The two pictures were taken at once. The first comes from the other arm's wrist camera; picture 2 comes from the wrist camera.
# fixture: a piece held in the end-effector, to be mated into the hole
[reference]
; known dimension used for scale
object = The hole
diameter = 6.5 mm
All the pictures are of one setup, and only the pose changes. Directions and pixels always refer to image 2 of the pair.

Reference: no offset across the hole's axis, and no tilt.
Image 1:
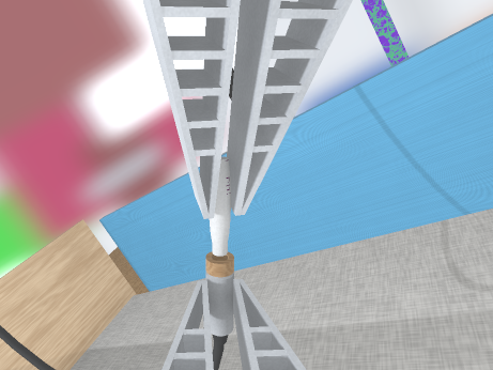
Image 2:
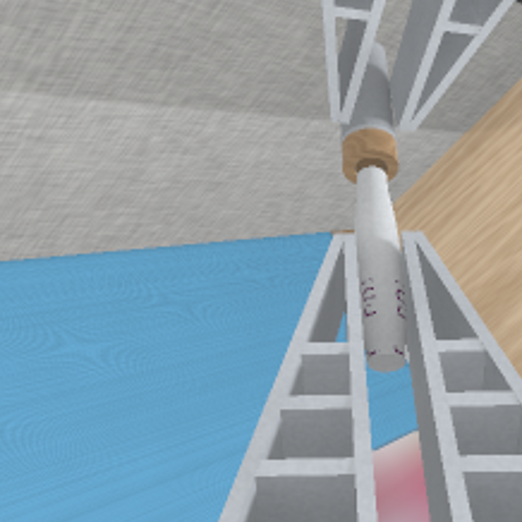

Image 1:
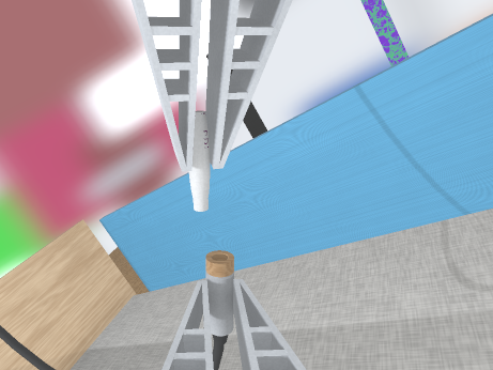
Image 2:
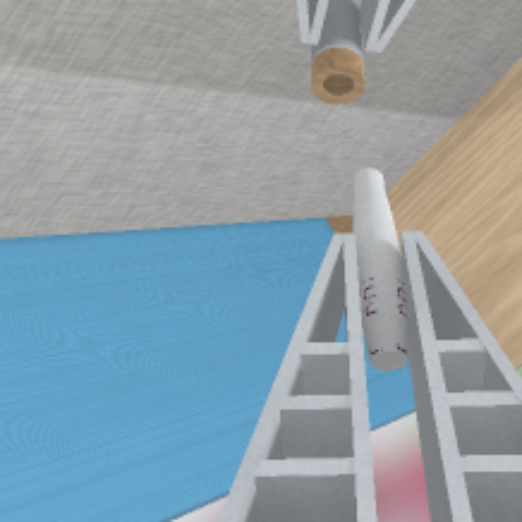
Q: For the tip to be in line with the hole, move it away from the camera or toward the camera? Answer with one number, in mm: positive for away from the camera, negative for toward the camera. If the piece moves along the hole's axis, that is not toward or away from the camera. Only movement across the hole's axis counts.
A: -8.5
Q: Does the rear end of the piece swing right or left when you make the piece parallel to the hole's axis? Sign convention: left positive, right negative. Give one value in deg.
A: 2
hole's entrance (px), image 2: [338, 85]
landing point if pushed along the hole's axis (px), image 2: [362, 112]

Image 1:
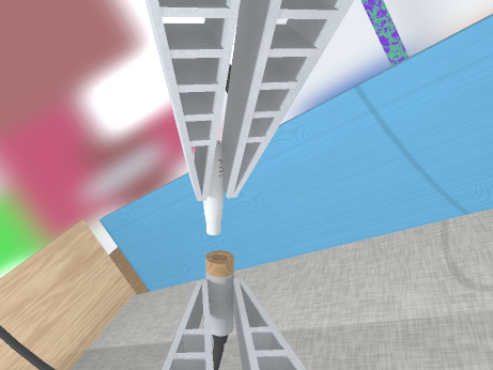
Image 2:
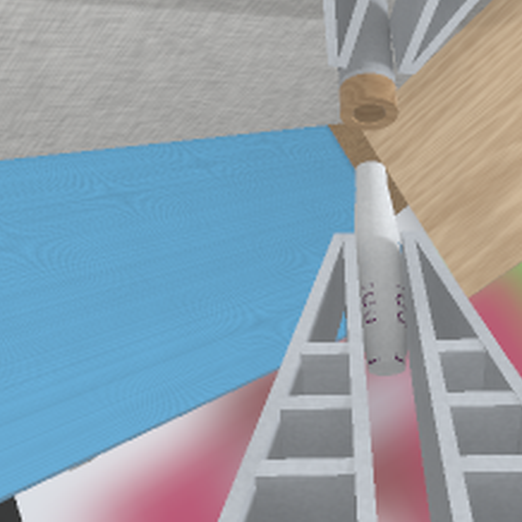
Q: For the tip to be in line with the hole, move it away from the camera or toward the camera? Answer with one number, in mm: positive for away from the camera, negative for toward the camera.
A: -8.9
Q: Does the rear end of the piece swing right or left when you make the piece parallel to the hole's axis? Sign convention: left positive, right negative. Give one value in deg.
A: 1
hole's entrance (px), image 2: [369, 114]
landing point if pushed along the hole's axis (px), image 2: [368, 139]

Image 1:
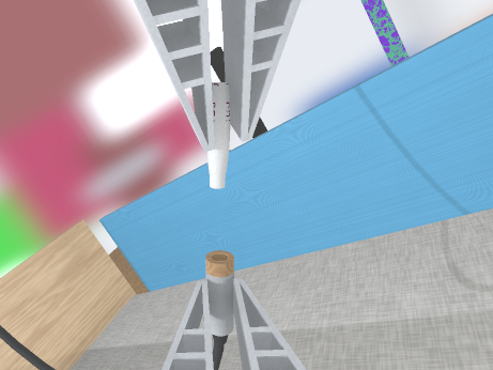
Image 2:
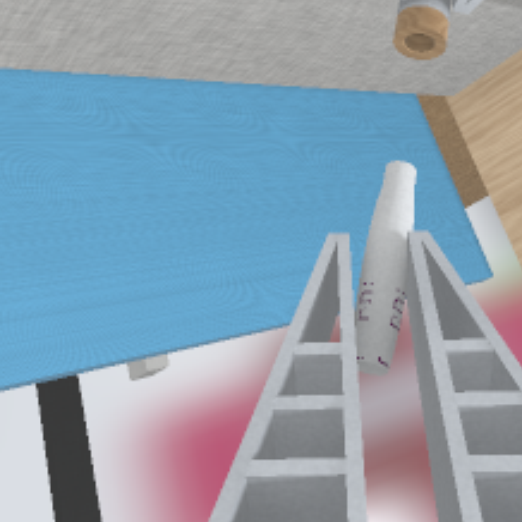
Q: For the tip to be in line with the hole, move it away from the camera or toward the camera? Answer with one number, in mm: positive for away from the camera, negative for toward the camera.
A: -4.8
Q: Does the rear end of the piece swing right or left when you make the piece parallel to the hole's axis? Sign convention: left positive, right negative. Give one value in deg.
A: -1
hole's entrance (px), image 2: [419, 43]
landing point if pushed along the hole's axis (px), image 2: [416, 56]
